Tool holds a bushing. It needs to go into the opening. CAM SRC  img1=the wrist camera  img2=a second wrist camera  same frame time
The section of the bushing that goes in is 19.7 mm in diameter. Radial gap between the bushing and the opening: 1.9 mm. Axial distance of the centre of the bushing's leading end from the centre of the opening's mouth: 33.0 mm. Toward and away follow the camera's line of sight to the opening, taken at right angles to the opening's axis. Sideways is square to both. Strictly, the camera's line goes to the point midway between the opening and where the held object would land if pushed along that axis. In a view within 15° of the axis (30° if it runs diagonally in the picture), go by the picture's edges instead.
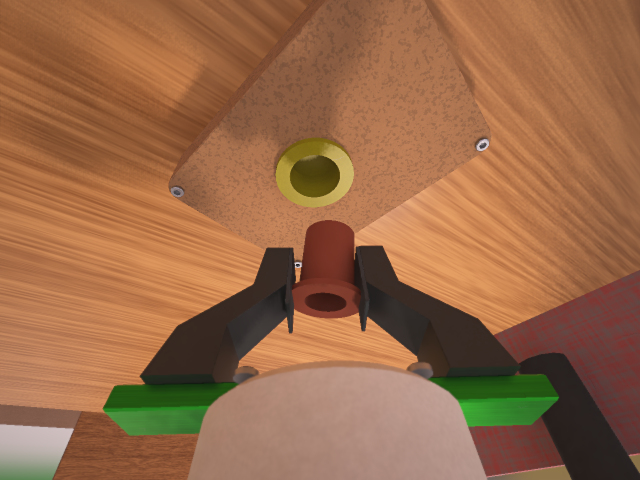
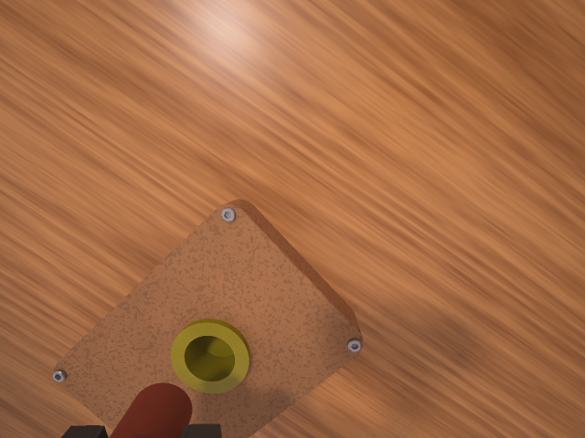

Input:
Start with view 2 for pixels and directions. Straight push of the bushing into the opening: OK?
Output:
No. Tilt the bushing's rear end 4.2° left and 8.9° away from the camera, pivoting on its leading end. Move the bushing 6 mm right and 3 mm away from the camera. Then push it straight in.
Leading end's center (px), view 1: (330,236)
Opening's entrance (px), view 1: (315,177)
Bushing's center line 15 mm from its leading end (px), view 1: (327,267)
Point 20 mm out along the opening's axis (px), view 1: (317,205)
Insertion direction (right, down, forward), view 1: [-0.06, -0.73, 0.68]
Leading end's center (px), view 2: (162,410)
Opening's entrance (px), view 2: (209,359)
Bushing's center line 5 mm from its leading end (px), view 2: (156,423)
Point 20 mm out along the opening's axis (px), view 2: (191,394)
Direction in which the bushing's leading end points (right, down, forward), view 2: [-0.09, -0.07, 0.99]
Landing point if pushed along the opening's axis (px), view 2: (199,348)
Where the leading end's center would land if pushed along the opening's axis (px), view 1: (324,186)

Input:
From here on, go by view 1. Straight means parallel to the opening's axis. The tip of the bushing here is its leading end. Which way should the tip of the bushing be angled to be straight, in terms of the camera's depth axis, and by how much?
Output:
Away from the camera, 5.0°
